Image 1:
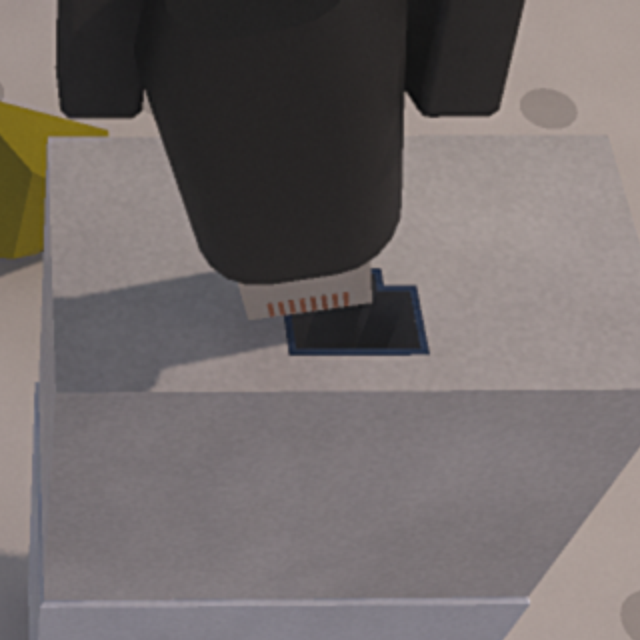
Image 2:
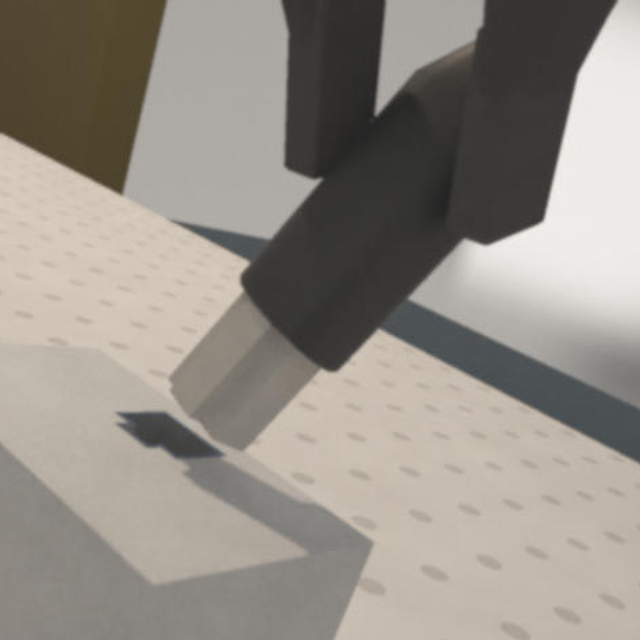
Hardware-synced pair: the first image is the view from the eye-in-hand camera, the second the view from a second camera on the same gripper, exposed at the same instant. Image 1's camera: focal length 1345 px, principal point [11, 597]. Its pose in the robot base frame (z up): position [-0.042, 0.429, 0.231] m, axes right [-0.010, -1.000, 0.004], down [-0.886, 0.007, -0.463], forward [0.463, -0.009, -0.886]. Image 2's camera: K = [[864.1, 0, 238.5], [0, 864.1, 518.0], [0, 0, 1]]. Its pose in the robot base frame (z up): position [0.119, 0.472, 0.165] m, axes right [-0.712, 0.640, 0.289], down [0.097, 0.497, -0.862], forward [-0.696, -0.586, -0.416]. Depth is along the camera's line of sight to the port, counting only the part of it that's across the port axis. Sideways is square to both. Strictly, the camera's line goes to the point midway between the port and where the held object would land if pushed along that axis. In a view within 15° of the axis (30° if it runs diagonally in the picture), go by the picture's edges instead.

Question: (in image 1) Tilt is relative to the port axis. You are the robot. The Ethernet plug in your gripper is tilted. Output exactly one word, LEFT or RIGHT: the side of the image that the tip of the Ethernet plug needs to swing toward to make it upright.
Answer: LEFT
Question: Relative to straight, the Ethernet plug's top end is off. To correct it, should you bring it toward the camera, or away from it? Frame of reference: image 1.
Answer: away
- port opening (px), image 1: [353, 319]
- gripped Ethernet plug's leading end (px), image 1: [306, 279]
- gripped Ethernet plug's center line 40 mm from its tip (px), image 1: [273, 63]
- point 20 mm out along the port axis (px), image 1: [406, 170]
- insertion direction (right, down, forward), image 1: [0.00, 0.46, 0.89]
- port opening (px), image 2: [170, 434]
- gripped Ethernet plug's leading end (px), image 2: [204, 415]
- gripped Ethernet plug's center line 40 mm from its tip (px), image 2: [437, 157]
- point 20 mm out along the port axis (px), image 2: [211, 287]
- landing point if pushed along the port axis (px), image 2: [193, 453]
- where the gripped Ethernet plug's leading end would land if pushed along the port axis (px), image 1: [295, 315]
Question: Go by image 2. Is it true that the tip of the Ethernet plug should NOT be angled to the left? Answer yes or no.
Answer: yes
